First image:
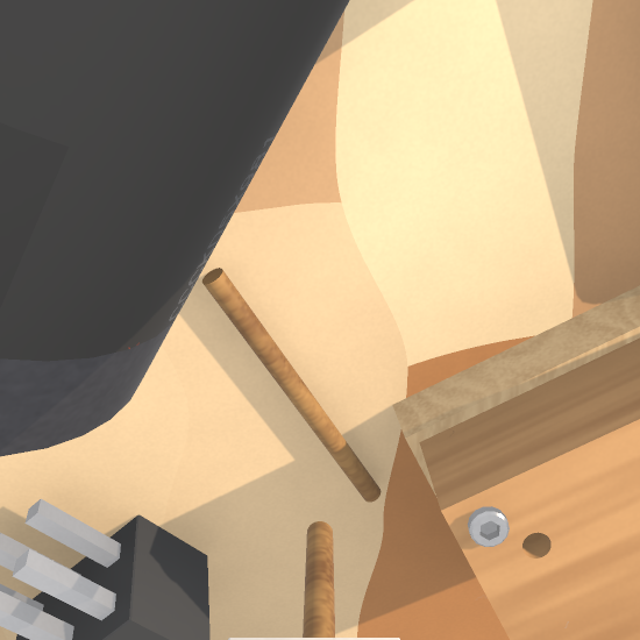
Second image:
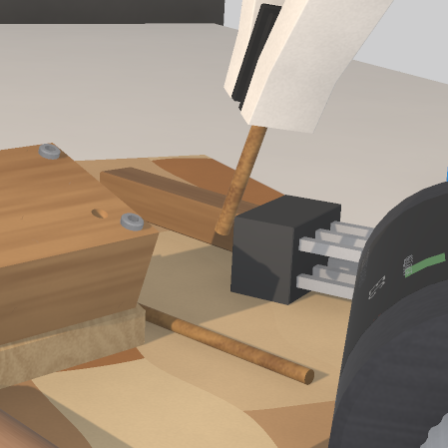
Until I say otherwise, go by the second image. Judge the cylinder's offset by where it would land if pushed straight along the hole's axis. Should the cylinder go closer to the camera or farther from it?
Closer
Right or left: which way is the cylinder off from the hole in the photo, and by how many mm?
Right, 32.8 mm
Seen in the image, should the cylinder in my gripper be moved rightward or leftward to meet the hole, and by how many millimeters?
Leftward, 32.8 mm
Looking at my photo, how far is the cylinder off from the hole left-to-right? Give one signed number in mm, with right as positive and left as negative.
+32.8 mm
